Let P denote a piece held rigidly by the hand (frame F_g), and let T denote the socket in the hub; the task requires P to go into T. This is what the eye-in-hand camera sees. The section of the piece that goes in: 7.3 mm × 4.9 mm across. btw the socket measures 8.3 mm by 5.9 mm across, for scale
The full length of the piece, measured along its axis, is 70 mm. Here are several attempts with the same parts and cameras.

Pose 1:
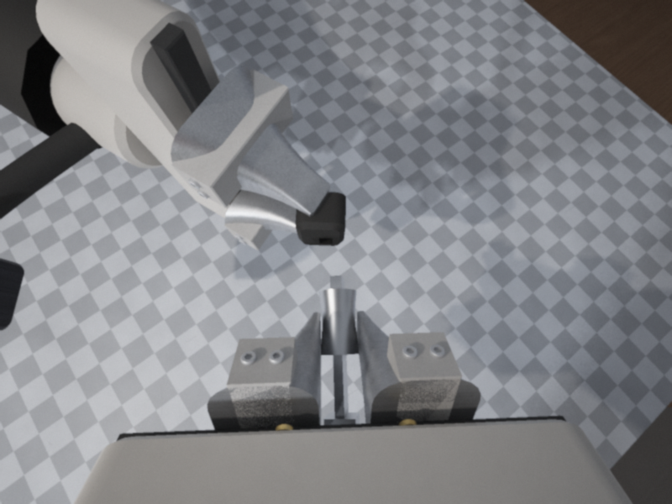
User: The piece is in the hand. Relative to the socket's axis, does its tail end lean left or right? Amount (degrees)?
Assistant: right, 3.6 degrees
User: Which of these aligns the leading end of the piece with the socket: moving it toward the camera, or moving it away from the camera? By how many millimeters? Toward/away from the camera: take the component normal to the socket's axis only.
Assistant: away, 0.3 mm

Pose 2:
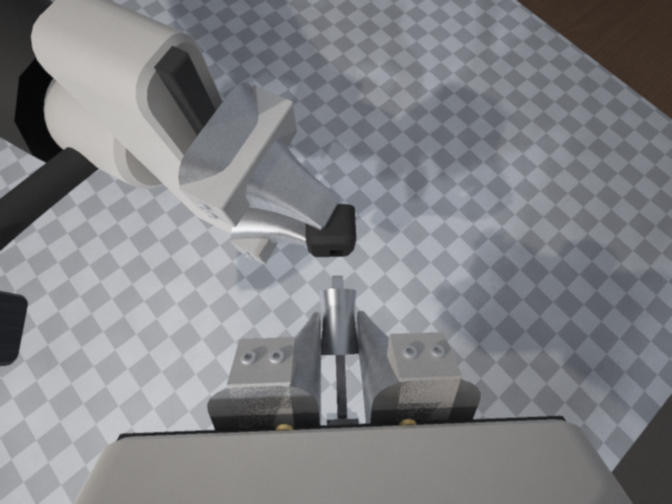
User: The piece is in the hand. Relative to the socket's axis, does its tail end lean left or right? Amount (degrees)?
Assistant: 0.0 degrees
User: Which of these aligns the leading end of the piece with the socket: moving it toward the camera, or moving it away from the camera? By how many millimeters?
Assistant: 0.0 mm

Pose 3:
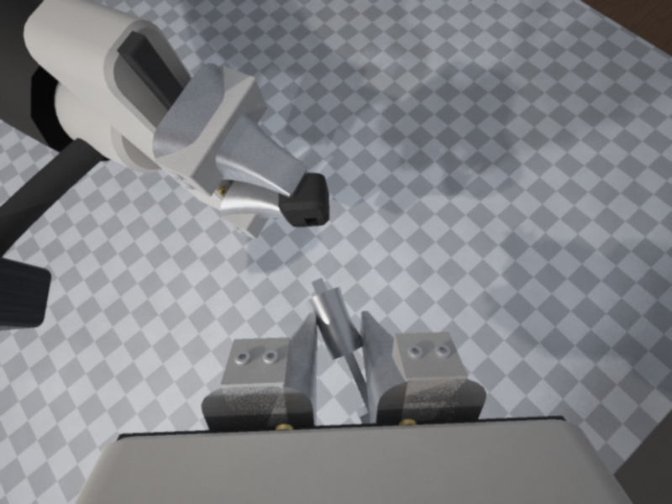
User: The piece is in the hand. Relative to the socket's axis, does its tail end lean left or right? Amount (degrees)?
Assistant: right, 22.0 degrees
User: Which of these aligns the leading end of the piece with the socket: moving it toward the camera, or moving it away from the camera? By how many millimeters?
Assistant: away, 5.9 mm

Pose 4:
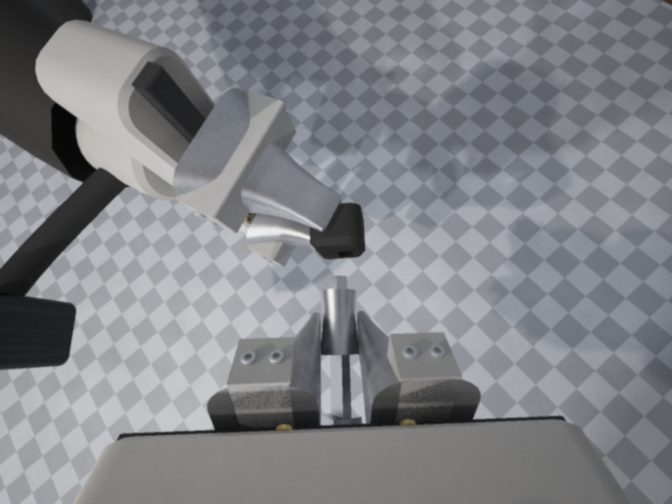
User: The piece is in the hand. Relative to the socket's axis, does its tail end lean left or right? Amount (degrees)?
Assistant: left, 0.4 degrees
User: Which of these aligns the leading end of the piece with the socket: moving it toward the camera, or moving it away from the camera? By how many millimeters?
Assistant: toward, 5.7 mm

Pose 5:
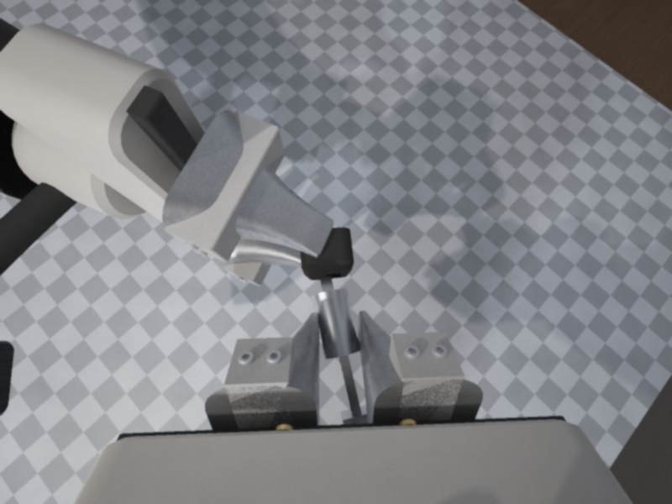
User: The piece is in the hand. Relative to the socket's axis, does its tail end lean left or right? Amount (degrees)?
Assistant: right, 7.4 degrees

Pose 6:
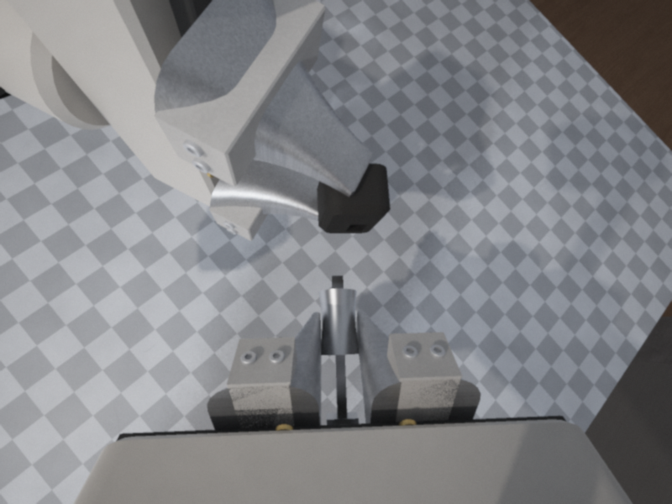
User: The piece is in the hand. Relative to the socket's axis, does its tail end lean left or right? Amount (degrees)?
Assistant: left, 0.8 degrees
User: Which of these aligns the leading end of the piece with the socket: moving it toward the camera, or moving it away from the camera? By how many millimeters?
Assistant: toward, 30.8 mm

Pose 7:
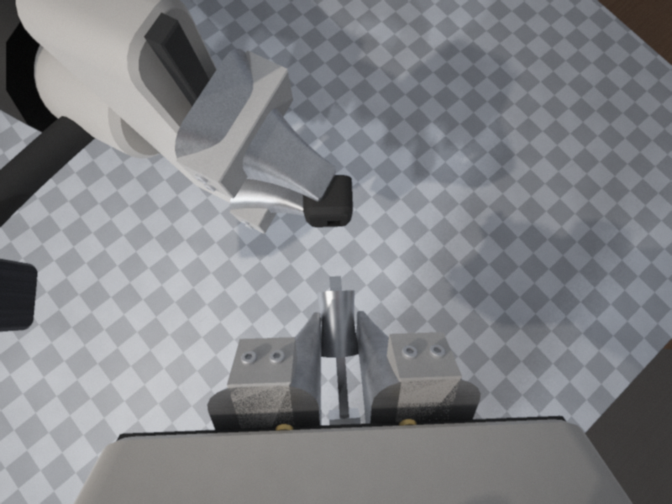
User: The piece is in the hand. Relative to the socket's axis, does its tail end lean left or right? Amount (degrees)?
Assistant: right, 2.0 degrees
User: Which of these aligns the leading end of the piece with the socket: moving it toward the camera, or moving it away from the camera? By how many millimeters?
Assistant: away, 3.7 mm
